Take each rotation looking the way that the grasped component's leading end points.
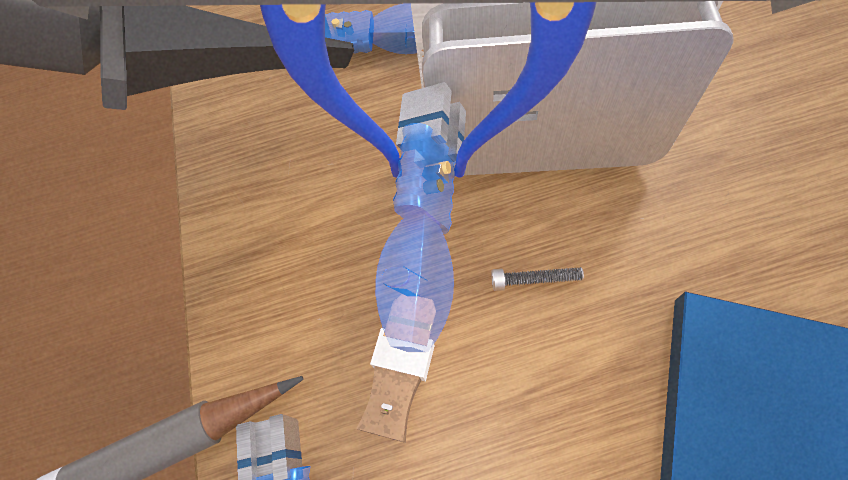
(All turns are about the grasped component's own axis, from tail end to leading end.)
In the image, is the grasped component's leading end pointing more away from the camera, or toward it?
Away

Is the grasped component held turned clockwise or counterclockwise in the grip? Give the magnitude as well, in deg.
28° counterclockwise
